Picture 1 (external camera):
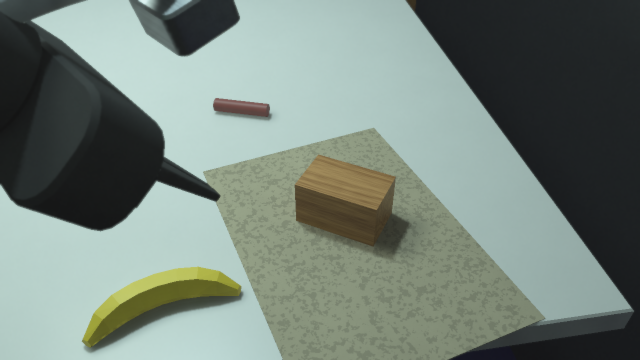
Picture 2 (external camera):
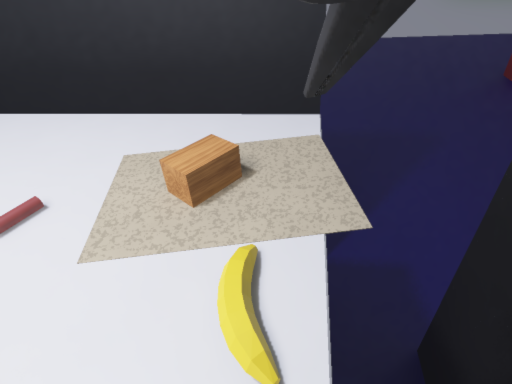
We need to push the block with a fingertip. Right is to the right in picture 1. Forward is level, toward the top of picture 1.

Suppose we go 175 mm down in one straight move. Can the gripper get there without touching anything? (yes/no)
no
